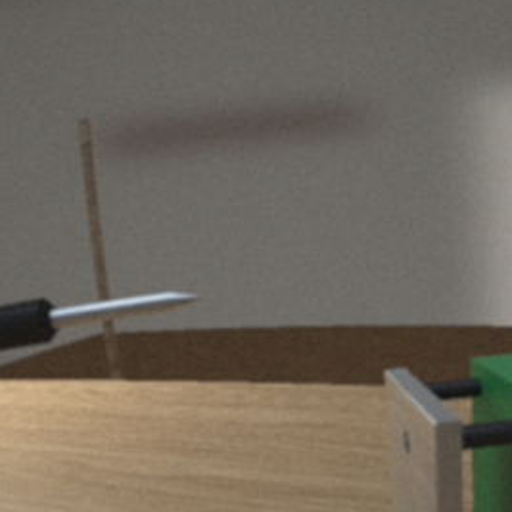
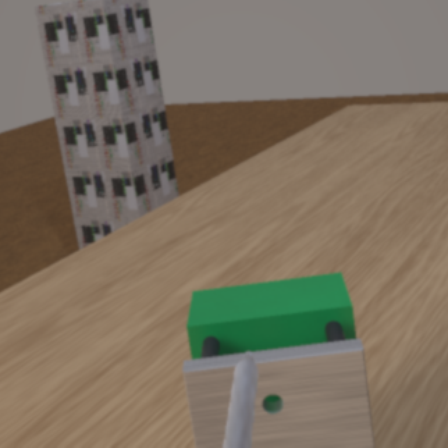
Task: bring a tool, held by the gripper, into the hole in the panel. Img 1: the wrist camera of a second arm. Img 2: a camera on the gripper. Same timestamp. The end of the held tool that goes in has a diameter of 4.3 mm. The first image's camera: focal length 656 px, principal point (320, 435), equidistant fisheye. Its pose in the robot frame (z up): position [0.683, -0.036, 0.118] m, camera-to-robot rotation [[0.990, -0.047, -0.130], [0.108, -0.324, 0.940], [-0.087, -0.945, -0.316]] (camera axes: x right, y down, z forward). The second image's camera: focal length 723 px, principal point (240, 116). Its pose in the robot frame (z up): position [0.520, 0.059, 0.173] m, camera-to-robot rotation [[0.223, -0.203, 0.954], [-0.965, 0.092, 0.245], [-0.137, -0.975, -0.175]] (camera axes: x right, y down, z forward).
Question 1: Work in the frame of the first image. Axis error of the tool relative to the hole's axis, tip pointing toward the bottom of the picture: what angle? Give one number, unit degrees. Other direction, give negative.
0

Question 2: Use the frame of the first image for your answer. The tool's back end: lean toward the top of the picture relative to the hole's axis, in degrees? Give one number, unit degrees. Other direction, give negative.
0

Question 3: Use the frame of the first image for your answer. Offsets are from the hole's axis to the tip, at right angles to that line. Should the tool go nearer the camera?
No

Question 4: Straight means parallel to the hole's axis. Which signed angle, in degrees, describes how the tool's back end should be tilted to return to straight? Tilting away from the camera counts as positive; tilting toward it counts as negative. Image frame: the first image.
-4°

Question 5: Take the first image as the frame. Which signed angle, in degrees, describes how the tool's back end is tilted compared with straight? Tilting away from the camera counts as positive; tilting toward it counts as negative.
+4°
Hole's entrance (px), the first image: (406, 442)
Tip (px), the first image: (200, 297)
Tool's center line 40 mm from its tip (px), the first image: (25, 324)
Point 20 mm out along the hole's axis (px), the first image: (318, 453)
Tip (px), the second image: (248, 353)
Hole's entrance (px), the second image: (272, 404)
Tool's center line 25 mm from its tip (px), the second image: (238, 435)
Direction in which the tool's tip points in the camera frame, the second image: [0.07, -0.20, 0.98]
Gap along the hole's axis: 41.4 mm
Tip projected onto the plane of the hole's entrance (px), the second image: (247, 269)
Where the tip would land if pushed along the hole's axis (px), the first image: (395, 277)
